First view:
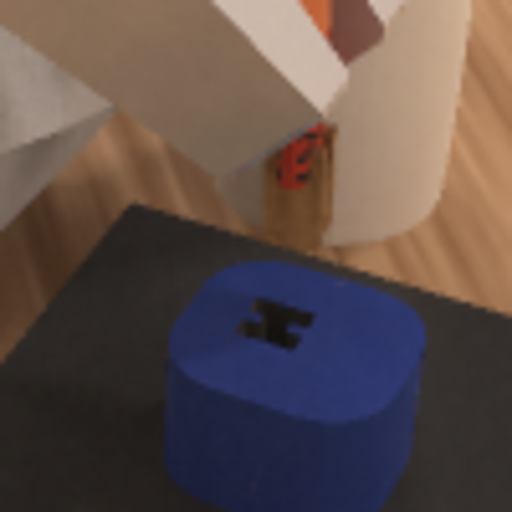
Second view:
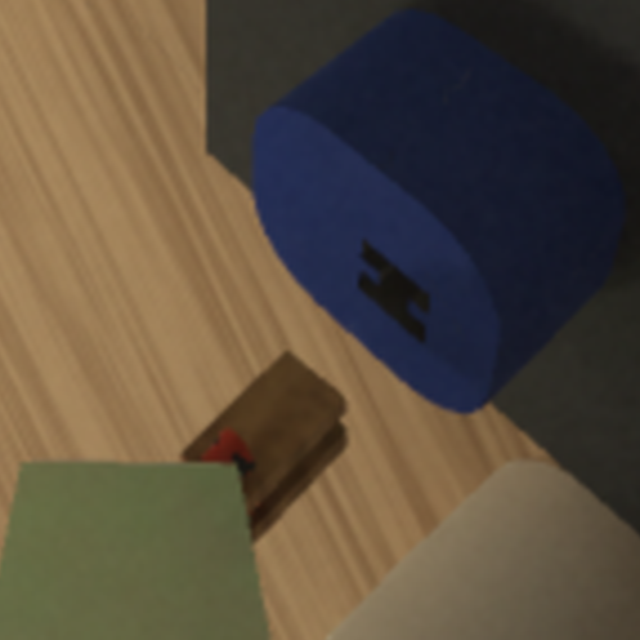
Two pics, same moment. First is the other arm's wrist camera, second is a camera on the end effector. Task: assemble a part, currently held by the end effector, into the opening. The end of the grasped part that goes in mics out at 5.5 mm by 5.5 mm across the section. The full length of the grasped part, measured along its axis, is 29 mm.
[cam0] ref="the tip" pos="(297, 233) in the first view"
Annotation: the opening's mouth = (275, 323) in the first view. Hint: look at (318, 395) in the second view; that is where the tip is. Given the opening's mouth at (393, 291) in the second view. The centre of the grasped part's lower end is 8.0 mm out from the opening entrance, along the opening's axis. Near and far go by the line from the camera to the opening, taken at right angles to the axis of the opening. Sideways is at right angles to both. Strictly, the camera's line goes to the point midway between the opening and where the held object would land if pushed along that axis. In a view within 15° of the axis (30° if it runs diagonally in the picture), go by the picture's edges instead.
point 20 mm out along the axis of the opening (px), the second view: (196, 468)
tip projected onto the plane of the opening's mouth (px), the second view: (390, 329)

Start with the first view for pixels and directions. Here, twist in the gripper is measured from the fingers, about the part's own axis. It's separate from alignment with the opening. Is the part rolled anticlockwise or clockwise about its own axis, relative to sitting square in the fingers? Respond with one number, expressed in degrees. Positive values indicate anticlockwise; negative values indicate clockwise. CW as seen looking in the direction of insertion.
6
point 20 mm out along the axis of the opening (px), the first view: (290, 157)
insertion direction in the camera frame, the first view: [-0.02, 0.78, 0.63]
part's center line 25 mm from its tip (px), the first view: (306, 11)

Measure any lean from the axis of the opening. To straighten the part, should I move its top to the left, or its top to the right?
Top to the right

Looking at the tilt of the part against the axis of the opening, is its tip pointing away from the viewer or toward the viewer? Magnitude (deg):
toward, 1°
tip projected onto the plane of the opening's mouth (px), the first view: (291, 296)

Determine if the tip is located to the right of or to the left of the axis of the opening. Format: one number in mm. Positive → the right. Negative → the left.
1.4

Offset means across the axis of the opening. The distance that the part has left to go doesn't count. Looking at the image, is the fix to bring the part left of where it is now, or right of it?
The fix is to bring it left.
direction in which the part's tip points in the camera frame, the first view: [0.02, 0.79, 0.61]

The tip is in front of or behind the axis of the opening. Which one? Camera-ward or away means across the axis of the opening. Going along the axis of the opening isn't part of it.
behind

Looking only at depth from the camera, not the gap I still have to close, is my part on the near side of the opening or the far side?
It's on the far side.

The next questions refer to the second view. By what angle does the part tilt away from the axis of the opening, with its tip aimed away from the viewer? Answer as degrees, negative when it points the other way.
1
